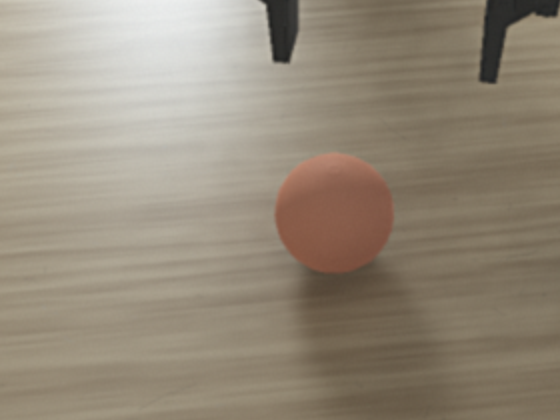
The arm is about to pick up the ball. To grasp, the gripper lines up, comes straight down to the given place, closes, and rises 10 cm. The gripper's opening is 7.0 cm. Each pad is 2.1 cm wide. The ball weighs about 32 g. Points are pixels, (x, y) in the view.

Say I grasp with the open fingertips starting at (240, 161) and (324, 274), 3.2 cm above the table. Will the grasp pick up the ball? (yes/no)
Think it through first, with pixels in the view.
Way in: clear.
The fingers overlap it by 1.1 cm from their tips.
They meet a corner or a slope.
That's too steep for friction to hold.
Answer: no
